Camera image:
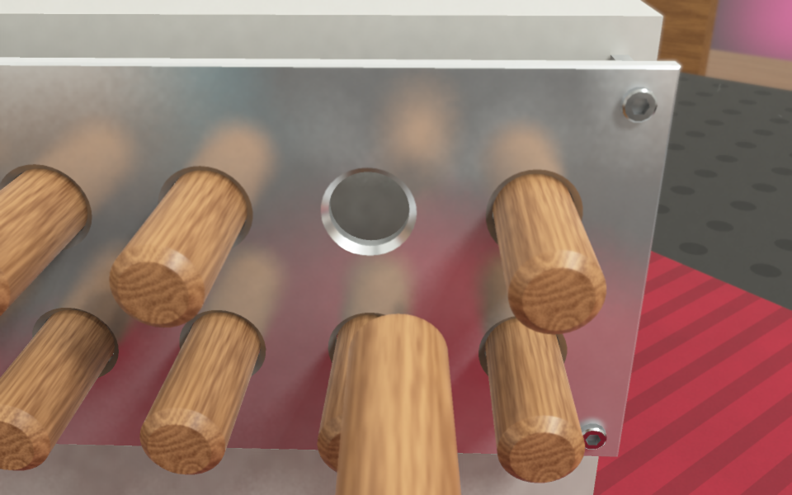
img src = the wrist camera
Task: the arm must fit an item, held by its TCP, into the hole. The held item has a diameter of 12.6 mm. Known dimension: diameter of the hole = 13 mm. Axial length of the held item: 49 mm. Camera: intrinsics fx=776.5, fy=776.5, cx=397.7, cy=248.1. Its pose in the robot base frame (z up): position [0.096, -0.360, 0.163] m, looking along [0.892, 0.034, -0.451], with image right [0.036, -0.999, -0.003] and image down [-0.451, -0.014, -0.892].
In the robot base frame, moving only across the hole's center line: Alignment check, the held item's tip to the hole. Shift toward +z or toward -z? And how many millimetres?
6.0 mm +z

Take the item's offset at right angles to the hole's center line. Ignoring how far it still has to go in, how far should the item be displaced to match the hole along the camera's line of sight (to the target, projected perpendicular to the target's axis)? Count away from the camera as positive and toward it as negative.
-5.3 mm

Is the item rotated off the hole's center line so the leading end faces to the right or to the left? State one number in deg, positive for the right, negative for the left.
-2

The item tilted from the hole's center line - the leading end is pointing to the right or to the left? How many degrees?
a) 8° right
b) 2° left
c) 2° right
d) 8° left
b

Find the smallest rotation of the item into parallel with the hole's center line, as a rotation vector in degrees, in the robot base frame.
[0, 2, -2]

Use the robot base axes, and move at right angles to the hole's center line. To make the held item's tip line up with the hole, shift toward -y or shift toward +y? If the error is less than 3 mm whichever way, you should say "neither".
+y

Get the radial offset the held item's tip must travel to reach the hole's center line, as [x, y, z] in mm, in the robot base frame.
[0.0, 5.7, 6.0]

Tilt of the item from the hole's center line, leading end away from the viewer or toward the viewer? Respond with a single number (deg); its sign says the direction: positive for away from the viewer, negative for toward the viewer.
-2

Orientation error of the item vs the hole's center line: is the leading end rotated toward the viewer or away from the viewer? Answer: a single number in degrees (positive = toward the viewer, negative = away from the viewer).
2

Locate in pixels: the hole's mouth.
(368, 212)

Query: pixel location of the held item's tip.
(398, 347)

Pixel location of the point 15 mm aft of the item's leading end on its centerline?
(398, 427)

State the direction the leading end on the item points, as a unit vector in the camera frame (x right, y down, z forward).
[0.00, -0.48, 0.88]

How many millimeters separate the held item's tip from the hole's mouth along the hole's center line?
29.0 mm

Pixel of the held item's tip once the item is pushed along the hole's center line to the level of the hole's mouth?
(404, 246)

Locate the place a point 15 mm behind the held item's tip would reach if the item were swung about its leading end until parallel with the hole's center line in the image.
(393, 423)

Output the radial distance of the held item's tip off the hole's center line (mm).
8.3
